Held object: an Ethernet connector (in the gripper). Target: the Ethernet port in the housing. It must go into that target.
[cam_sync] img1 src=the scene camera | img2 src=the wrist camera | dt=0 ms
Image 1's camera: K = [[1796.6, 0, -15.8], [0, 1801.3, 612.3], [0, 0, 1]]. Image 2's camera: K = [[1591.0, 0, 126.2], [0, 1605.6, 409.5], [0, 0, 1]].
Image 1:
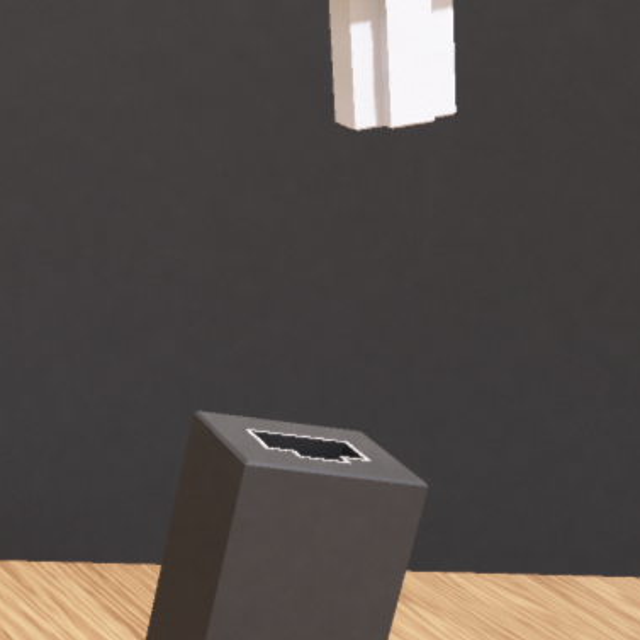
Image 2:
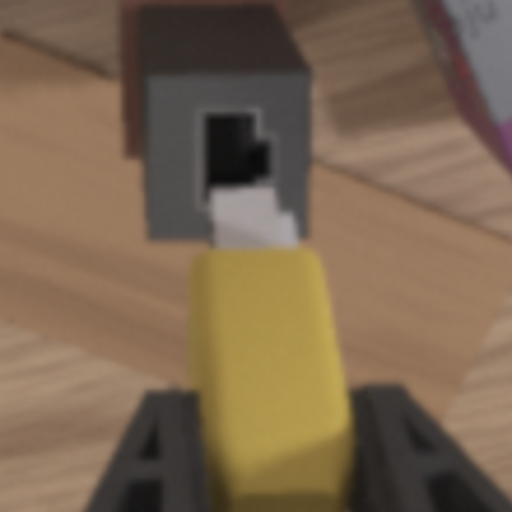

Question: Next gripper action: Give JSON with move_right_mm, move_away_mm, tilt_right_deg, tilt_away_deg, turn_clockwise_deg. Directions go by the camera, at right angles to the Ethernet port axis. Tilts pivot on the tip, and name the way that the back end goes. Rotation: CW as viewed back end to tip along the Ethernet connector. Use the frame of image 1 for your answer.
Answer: {"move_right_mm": -1.1, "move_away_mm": -2.0, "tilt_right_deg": 16, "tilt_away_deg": 7, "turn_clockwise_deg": 0}
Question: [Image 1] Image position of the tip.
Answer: (394, 119)
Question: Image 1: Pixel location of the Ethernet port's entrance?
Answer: (307, 445)
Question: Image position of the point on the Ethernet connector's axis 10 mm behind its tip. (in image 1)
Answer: (391, 26)
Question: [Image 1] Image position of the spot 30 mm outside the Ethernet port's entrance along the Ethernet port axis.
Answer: (367, 191)
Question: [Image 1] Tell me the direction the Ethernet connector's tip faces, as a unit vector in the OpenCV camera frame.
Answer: [0.13, 0.91, 0.39]
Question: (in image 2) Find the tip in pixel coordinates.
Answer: (240, 233)
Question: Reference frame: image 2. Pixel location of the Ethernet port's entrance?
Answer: (228, 159)
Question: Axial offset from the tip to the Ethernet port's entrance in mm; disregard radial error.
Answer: 38 mm
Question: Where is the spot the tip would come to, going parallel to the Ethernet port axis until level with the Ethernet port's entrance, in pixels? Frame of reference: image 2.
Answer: (217, 146)
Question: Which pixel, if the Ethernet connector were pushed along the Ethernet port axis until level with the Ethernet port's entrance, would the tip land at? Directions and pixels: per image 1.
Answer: (317, 443)
